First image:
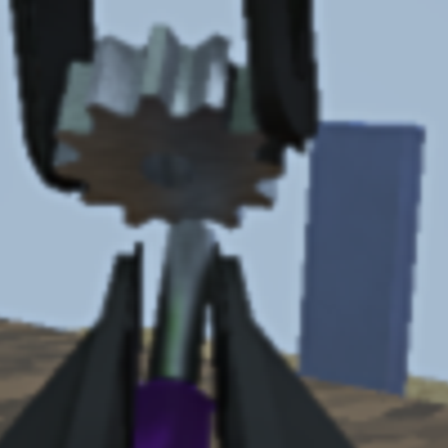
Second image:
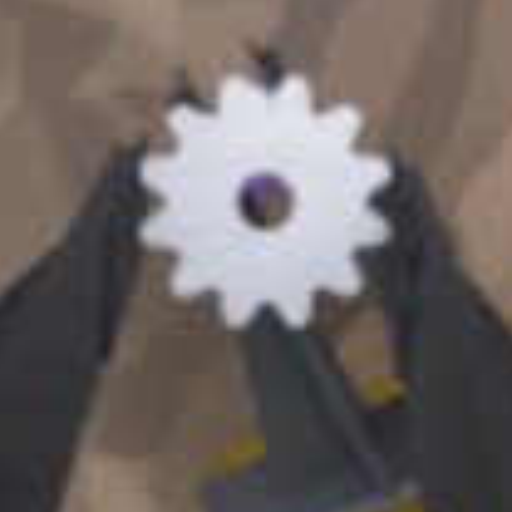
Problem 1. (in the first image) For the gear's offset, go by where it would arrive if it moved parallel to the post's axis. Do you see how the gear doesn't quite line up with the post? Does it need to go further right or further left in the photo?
It needs to go further right.

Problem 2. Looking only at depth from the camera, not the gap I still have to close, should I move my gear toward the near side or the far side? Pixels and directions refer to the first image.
Toward the far side.

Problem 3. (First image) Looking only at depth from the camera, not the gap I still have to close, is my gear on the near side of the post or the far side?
It's on the near side.

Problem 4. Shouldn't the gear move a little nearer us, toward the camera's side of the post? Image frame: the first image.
No
